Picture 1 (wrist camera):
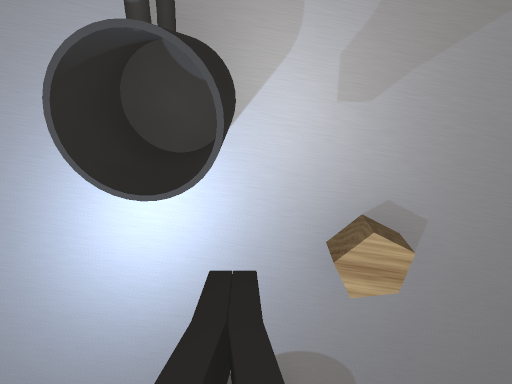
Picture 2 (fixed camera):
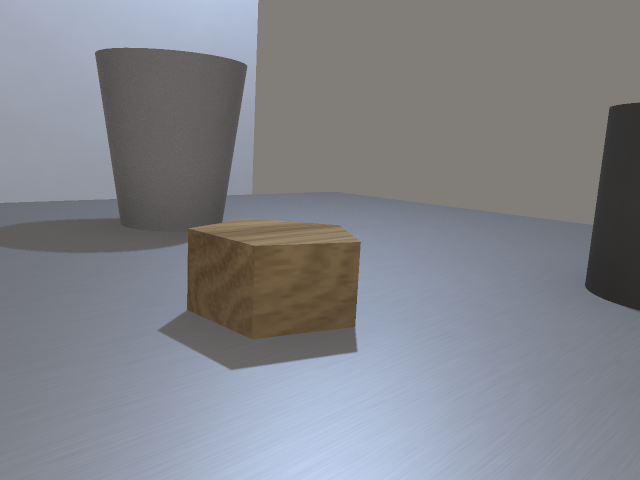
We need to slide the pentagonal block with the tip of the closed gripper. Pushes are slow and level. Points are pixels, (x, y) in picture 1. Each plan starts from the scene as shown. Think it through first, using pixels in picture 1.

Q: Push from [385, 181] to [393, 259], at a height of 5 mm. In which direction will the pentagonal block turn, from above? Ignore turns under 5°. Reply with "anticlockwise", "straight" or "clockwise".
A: Center of mass: [368, 257]
Looking along the push, its line passes 21 mm left of the center of mass.
Pushing on the left turns it clockwise.
Answer: clockwise

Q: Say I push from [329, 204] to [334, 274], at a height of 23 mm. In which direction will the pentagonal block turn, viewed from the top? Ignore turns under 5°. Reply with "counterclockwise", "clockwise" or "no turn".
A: Center of mass: [368, 257]
Looking along the push, its line passes 27 mm right of the center of mass.
Pushing on the right turns it counterclockwise.
Answer: counterclockwise

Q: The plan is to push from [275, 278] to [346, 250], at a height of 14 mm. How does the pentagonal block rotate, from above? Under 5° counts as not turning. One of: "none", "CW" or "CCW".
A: Center of mass: [368, 257]
Looking along the push, its line passes 13 mm left of the center of mass.
Pushing on the left turns it clockwise.
Answer: CW

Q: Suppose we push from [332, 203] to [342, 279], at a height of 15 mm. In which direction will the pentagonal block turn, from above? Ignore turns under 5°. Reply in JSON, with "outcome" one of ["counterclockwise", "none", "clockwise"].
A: Center of mass: [368, 257]
Looking along the push, its line passes 21 mm right of the center of mass.
Pushing on the right turns it counterclockwise.
Answer: {"outcome": "counterclockwise"}

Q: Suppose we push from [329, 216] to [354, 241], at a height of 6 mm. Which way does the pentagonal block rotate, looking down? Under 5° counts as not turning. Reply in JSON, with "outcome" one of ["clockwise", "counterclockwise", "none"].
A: Center of mass: [368, 257]
The line of the push goes through the center of mass.
That leaves almost no lever to turn it.
Answer: {"outcome": "none"}
